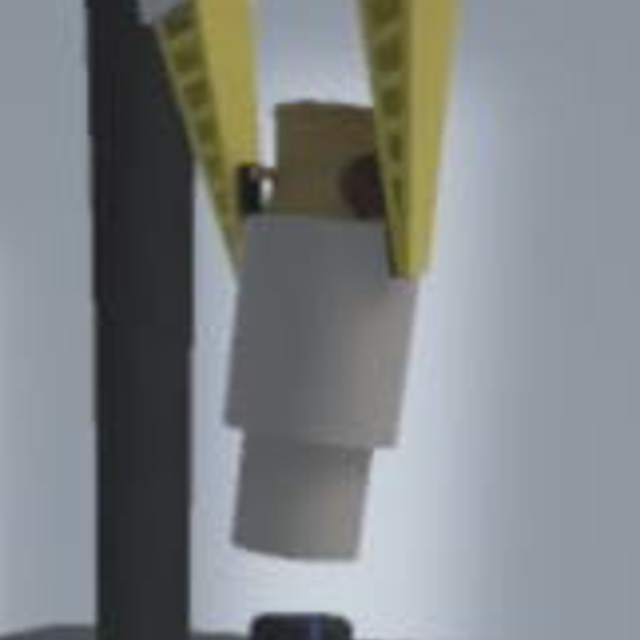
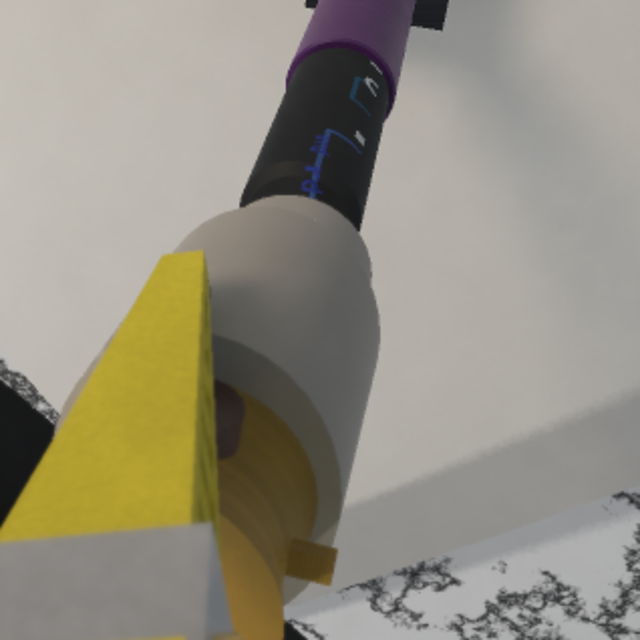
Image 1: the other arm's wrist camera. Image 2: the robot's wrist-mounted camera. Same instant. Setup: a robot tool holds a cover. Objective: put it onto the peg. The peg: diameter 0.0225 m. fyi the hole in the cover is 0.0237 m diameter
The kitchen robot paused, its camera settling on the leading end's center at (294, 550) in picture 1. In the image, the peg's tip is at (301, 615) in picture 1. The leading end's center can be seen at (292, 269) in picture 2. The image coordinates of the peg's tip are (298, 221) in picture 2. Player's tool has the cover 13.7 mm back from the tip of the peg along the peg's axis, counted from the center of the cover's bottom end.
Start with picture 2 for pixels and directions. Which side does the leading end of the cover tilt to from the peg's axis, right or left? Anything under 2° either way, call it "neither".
Right
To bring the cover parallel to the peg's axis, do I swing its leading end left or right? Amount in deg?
3° left
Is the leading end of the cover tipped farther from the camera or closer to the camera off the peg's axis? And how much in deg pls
8° farther
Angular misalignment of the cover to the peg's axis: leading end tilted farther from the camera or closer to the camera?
Farther
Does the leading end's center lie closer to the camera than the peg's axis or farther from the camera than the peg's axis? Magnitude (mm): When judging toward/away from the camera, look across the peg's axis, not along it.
1 mm farther
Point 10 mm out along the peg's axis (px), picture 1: (302, 568)
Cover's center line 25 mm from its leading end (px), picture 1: (309, 430)
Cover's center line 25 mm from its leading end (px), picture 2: (262, 336)
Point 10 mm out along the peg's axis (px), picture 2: (289, 250)
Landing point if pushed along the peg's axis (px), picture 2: (304, 229)
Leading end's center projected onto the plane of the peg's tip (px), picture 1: (292, 614)
